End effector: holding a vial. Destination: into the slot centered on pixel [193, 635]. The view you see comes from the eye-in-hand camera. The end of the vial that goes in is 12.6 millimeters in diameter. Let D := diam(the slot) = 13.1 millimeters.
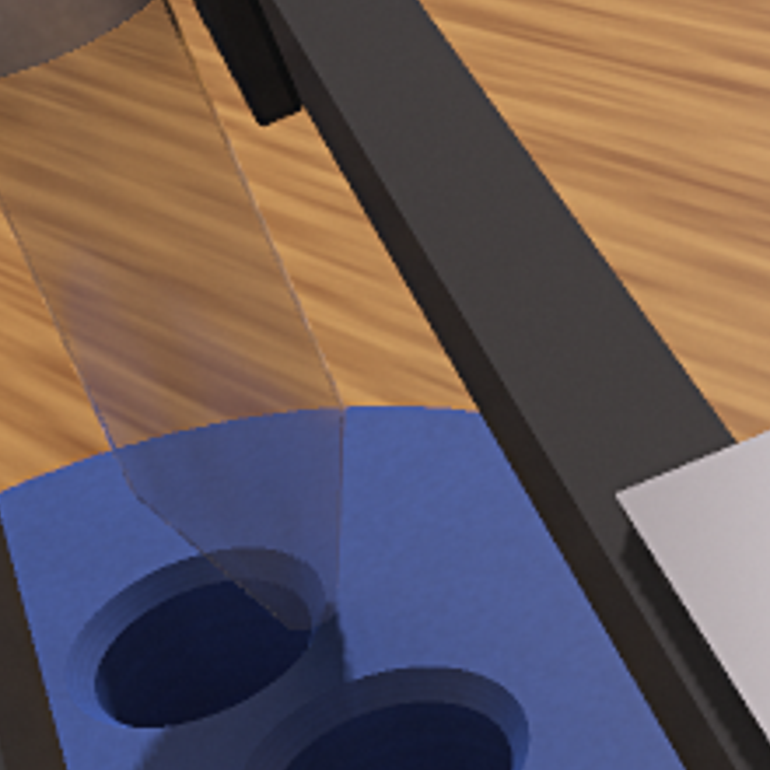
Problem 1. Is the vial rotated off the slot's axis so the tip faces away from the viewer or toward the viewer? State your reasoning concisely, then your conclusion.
Tip at x=311, y=613
30 mm back along its center line: x=104, y=150
If it were straight, that would be at x=108, y=167
The difference has a component of 19.2 px away from the viewer
At about 8.03 px/mm, that's 19.2 / 8.03 = 2.4 mm
Its rear end leans asin(2.4 / 30) = 5° that way, so its tip points toward the viewer
Answer: Toward

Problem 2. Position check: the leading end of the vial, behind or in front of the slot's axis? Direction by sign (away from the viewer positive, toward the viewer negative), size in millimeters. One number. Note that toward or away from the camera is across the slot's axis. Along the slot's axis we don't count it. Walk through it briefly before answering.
Tip at x=311, y=613, slot at x=193, y=635
Gap along the axis ≈ 0.3 mm
Pushed straight in, it lands at x=312, y=617
Its miss has a component of 30.8 px toward the viewer
Scale that way ≈ 10.1 px/mm
Offset = 30.8 / 10.1 = 3.0 mm
Answer: -3.0

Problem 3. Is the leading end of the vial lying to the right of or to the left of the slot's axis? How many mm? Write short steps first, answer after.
Tip at x=311, y=613, slot at x=193, y=635
Gap along the axis ≈ 0.3 mm
Pushed straight in, it lands at x=312, y=617
Its miss has a component of 115.9 px to the right
Scale that way ≈ 17.84 px/mm
Offset = 115.9 / 17.84 = 6.5 mm
Answer: Right, 6.5 mm

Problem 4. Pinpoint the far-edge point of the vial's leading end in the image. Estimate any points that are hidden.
x=304, y=600

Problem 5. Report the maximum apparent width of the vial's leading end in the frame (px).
57 px

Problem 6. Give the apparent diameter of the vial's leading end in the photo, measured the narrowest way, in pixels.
28 px

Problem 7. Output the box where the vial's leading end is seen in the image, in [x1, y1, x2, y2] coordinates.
[284, 596, 337, 630]

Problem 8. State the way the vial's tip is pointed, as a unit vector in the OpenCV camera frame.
[0.42, 0.87, 0.26]

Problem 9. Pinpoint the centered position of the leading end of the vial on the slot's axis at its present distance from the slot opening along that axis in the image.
x=191, y=631
